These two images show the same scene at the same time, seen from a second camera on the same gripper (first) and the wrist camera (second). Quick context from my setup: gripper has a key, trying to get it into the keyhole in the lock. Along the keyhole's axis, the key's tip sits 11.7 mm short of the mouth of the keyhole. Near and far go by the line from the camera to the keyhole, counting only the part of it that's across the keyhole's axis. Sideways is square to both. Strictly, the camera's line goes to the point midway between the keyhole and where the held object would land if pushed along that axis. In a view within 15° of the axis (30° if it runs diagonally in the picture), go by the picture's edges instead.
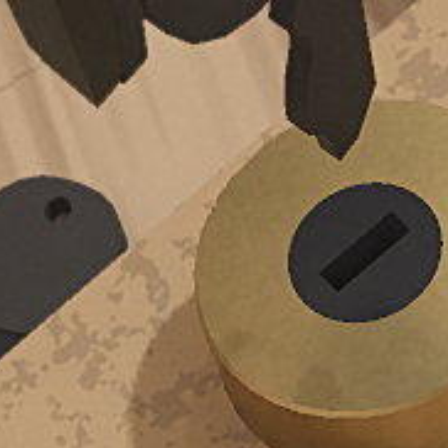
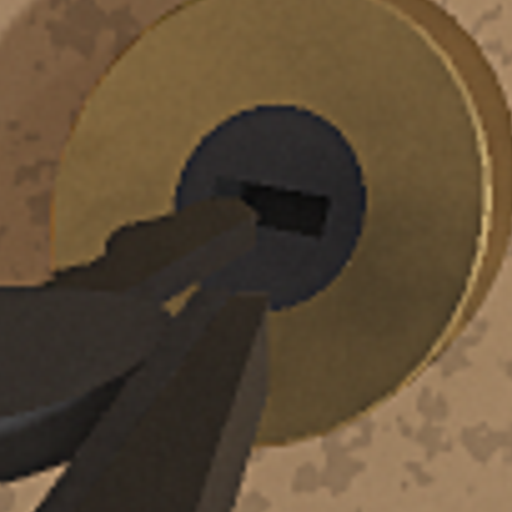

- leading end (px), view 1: [339, 142]
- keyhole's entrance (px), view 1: [364, 252]
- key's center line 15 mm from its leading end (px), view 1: [308, 10]
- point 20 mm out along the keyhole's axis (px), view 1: [335, 64]
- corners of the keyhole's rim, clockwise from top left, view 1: [318, 273], [391, 211], [410, 230], [337, 293]
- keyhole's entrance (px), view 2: [269, 207]
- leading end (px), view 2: [222, 214]
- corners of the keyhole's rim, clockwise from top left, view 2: [217, 175], [331, 197], [321, 238], [207, 216]
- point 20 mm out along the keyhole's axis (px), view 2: [176, 254]
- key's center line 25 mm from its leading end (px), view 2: [15, 334]
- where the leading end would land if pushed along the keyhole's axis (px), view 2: [274, 189]
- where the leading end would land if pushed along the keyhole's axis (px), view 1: [356, 243]
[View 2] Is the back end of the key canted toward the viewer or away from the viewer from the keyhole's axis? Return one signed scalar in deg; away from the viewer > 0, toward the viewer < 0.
10.6
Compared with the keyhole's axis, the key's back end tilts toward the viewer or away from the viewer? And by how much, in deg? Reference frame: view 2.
away, 10.6°
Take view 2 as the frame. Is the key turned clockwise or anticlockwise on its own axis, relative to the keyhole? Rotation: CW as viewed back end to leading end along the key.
anticlockwise
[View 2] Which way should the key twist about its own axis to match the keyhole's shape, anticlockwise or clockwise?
clockwise
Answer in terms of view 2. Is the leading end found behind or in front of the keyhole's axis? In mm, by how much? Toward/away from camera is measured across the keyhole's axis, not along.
in front, 0.7 mm
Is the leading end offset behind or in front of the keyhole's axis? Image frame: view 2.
in front
